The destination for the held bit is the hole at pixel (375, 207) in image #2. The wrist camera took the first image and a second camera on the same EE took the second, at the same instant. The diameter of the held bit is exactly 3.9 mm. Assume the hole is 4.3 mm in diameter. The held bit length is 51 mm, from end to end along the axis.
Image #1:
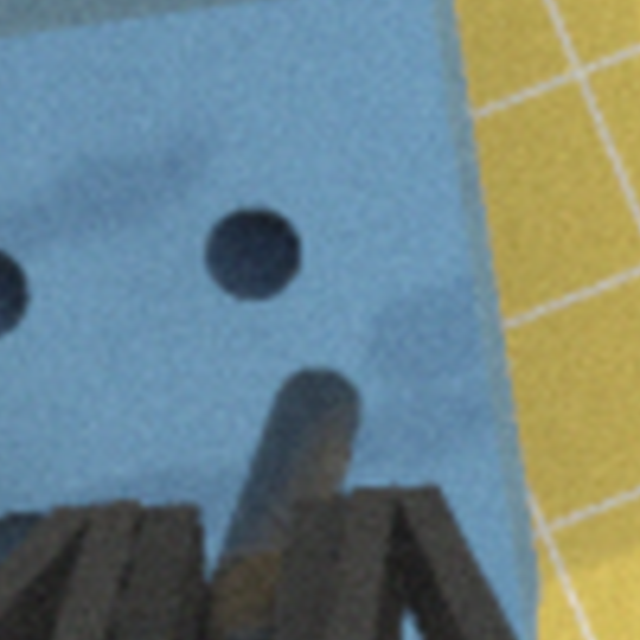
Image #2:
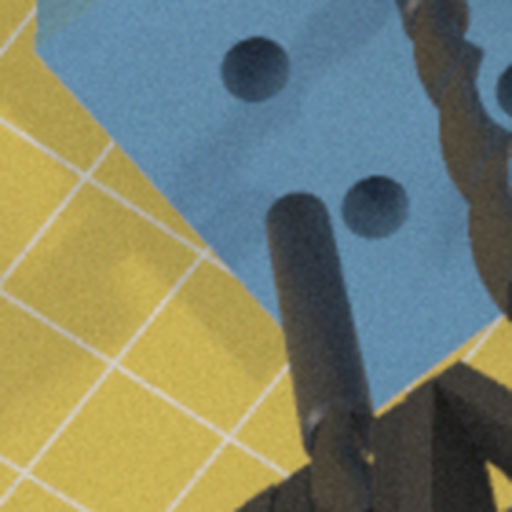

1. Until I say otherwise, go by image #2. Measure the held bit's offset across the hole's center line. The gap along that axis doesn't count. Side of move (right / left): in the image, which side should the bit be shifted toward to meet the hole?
Right

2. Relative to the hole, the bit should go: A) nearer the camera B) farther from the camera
B

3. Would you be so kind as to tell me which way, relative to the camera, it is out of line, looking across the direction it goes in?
Toward the camera

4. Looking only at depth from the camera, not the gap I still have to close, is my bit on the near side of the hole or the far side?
It's on the near side.

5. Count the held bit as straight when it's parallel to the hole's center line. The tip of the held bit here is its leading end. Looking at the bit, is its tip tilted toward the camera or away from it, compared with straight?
away

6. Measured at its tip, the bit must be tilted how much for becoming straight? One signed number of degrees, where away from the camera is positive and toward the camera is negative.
-2°

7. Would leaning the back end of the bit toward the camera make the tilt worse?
Yes
